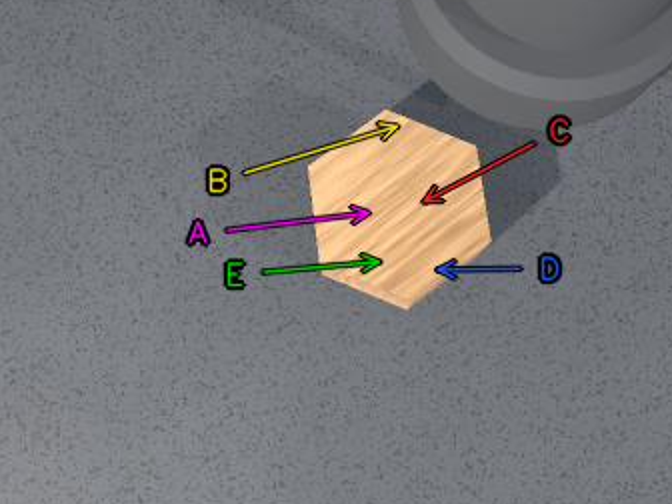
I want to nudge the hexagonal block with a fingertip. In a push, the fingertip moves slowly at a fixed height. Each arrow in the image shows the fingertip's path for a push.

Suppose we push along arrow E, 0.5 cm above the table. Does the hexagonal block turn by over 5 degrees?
Yes.
